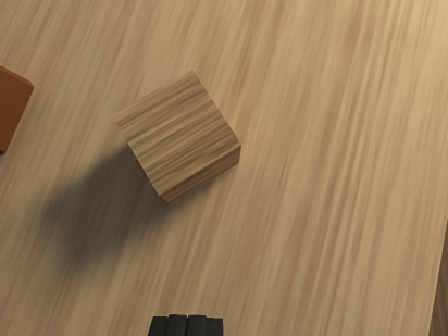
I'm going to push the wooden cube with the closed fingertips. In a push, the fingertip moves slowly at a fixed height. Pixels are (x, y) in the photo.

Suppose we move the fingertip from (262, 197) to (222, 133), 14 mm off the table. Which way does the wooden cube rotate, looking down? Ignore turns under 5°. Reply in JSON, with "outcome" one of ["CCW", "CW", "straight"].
{"outcome": "CCW"}
